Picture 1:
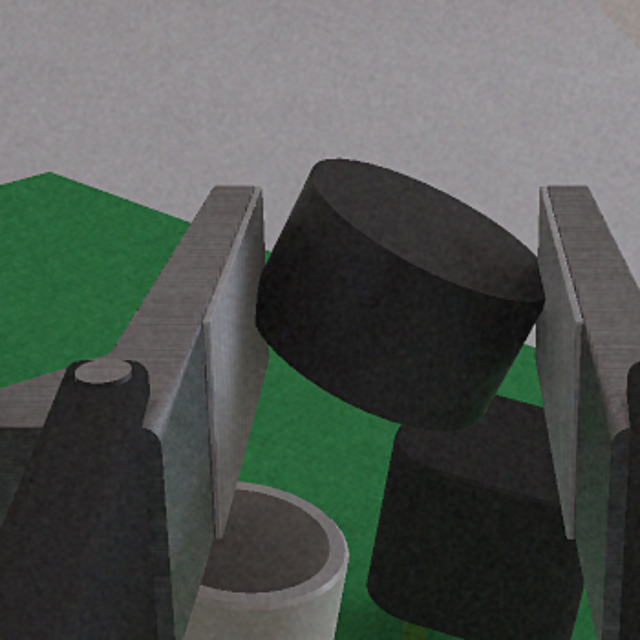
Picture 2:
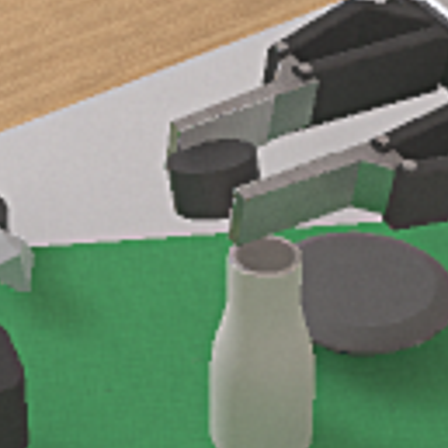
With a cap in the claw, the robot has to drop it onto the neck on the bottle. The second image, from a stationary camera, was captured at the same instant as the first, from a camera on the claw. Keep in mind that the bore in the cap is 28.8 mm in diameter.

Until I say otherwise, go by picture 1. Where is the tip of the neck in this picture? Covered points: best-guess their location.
[239, 537]
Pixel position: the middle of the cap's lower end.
[368, 352]
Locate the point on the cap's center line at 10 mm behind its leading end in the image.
[403, 285]
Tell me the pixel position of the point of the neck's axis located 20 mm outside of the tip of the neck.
[262, 390]
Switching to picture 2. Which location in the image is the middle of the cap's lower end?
[219, 203]
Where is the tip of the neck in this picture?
[265, 255]
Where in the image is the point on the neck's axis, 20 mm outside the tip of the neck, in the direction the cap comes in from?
[266, 210]
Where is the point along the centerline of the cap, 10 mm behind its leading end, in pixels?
[214, 177]
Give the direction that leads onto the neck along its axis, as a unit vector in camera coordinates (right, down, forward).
[0.07, 0.85, 0.52]
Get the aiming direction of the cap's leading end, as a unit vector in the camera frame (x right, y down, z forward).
[0.20, 0.94, 0.29]
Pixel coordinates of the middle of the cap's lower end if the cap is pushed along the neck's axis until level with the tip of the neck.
[218, 250]
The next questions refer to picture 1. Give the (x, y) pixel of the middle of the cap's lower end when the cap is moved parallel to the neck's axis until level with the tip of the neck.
[341, 499]
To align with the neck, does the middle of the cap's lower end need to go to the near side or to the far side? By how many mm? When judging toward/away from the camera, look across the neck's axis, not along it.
12 mm to the near side
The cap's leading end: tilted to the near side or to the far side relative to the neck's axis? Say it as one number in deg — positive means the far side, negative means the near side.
0
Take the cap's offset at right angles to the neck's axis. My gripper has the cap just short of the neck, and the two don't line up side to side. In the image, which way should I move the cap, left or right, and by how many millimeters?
Left, 12 mm
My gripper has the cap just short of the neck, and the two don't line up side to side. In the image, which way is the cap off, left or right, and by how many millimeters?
Right, 12 mm
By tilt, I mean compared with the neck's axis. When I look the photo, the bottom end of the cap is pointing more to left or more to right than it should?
left
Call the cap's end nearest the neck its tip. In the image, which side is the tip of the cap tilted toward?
Left
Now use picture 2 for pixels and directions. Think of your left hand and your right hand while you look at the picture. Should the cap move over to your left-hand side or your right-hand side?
It should move over to the right-hand side.
